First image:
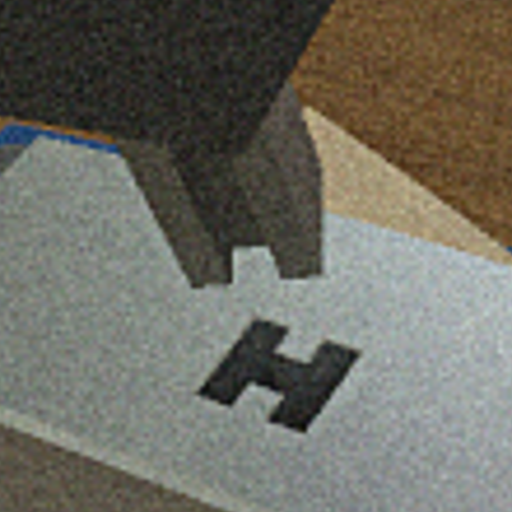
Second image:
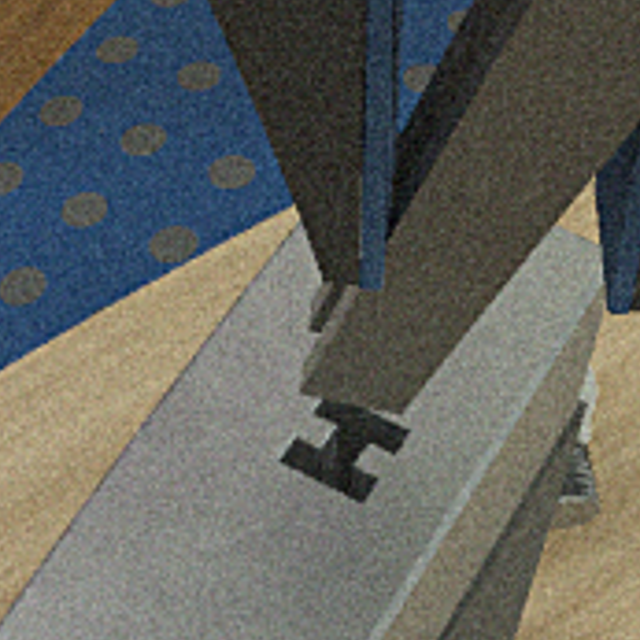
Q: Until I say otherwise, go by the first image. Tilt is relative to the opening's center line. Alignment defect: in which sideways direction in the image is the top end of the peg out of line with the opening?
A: Left
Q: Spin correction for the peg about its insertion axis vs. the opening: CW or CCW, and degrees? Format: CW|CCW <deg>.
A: CW 25.2
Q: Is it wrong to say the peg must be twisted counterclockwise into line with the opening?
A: Yes
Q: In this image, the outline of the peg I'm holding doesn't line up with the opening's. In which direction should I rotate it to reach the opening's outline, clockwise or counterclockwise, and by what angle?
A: Clockwise, 25.2°.
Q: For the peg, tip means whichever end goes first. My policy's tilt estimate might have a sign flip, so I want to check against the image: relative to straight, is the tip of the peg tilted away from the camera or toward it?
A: The tip is tilted away from the camera.
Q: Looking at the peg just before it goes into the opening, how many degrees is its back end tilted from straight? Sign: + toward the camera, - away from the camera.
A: +15.2°
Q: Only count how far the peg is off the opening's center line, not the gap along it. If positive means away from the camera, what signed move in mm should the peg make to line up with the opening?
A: +1.2 mm
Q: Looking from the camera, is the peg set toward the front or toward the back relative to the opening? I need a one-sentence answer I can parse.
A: It is set toward the front.
